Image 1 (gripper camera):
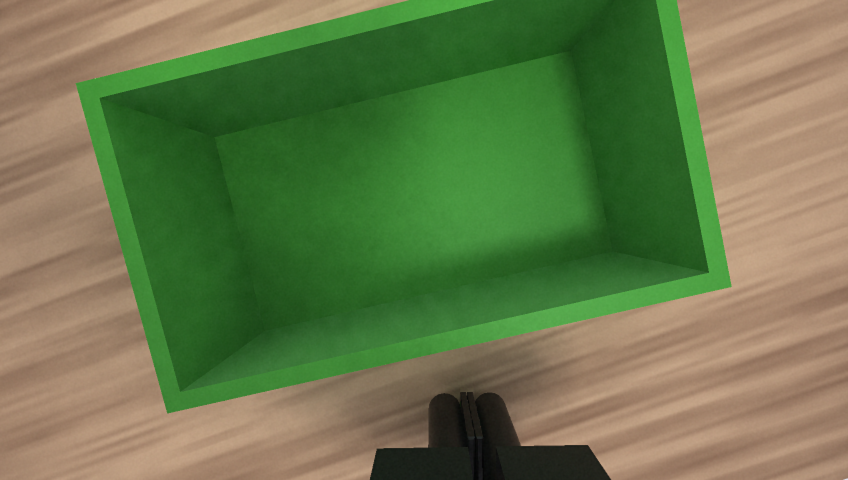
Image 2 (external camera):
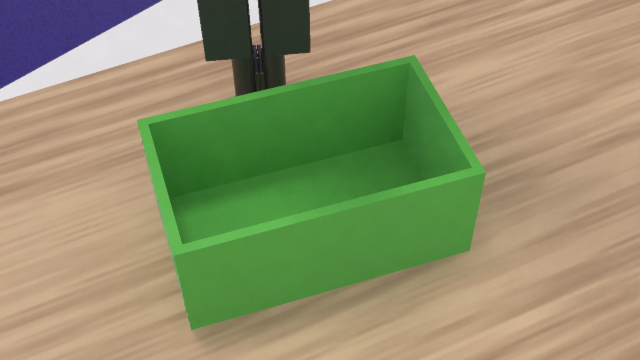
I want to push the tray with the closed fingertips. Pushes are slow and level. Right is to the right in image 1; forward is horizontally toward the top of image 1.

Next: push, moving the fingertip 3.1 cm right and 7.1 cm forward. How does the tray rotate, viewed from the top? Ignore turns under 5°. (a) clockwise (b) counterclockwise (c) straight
b

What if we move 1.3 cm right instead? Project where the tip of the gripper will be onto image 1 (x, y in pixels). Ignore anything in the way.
[506, 422]

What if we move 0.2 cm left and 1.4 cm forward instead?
[461, 380]

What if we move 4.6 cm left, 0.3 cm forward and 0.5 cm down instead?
[328, 405]
